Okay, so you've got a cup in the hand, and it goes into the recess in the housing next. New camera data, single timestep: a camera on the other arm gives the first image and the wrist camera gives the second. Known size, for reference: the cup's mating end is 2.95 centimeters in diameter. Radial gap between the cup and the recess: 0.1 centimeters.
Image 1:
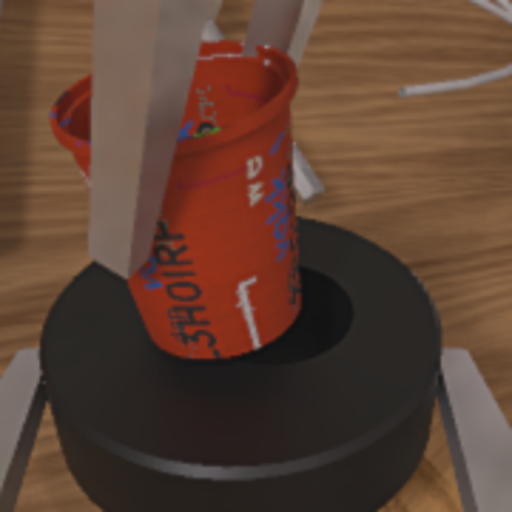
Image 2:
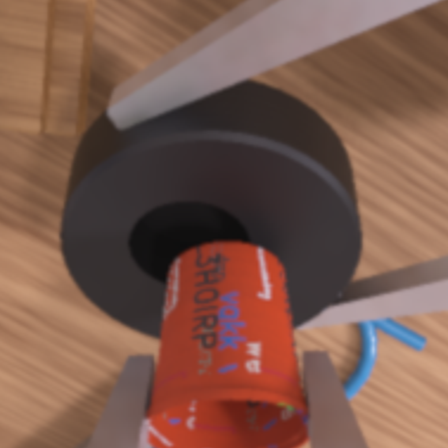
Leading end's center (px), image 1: (223, 309)
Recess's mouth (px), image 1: (274, 311)
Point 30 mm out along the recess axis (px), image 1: (270, 178)
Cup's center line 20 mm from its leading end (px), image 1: (202, 218)
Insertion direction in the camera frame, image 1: [0.02, 0.72, 0.69]
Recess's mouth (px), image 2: (189, 247)
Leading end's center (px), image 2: (226, 276)
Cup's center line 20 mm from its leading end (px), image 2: (227, 344)
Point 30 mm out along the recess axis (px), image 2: (186, 339)
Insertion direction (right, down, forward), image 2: [-0.01, -0.81, 0.59]
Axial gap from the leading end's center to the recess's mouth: 5.1 mm
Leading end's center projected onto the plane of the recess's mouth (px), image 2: (226, 262)
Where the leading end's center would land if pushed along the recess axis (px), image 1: (225, 330)
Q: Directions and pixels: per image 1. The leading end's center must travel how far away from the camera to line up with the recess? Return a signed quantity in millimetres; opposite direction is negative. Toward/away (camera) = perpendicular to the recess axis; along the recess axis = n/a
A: +5.1
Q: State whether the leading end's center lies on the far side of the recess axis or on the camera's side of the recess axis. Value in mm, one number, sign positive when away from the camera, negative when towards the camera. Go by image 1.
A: -5.1
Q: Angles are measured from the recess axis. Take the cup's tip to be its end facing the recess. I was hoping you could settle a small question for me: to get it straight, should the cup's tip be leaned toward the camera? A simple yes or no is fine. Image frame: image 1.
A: No
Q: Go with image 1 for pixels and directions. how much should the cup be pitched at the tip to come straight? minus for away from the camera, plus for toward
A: -4°
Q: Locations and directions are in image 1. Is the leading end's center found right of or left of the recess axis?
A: Left
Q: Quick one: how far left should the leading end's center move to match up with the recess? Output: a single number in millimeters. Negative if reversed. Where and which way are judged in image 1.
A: -9.7
